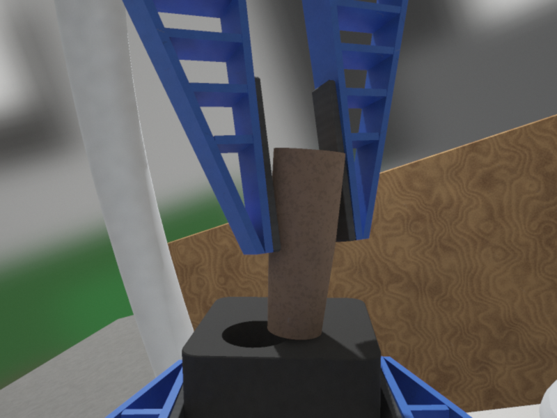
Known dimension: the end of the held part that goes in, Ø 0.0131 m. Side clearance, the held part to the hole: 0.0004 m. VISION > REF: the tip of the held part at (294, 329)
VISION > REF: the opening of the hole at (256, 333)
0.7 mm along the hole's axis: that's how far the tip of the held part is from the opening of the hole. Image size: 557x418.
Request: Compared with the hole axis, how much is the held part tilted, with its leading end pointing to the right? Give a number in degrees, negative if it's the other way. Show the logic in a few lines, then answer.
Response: Leading end at (294, 329)
30 mm back along its center line: (307, 179)
If it were straight, that would be at (293, 179)
The difference has a component of 14.4 px to the right
At about 5.17 px/mm, that's 14.4 / 5.17 = 2.8 mm
Its rear end leans asin(2.8 / 30) = 5° that way, so its leading end points to the left
So: -5
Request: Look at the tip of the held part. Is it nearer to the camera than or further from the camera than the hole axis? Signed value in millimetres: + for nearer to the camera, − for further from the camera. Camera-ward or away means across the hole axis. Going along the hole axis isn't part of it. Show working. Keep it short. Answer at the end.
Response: Leading end at (294, 329), hole at (256, 333)
Gap along the axis ≈ 0.7 mm
Pushed straight in, it lands at (294, 332)
Its miss has a component of 0.5 px nearer to the camera
Scale that way ≈ 1.94 px/mm
Offset = 0.5 / 1.94 = 0.3 mm
So: 0.3
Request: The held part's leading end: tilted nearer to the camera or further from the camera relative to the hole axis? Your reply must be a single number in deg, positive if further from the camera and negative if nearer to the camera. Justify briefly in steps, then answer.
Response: If it were straight, the held part would be seen about 68° from end-on
It's seen about 71° from end-on
Its rear end leans 71 - 68 = 3° further from the camera, so its leading end points nearer to the camera
So: -3
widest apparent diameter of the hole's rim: 70 px
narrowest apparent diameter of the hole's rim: 27 px
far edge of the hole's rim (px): (257, 320)
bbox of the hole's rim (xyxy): [221, 320, 291, 347]
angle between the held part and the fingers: 14°
